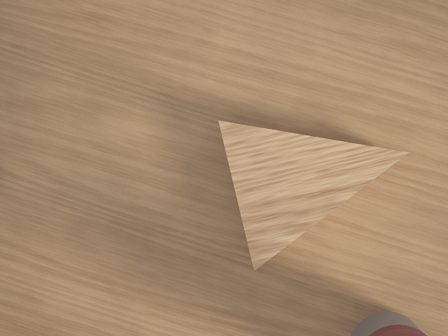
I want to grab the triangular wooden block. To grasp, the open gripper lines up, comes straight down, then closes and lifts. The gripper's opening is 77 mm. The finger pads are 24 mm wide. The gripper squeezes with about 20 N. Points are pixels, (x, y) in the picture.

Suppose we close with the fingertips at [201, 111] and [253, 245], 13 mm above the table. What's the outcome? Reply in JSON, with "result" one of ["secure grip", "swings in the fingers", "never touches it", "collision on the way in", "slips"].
{"result": "collision on the way in"}
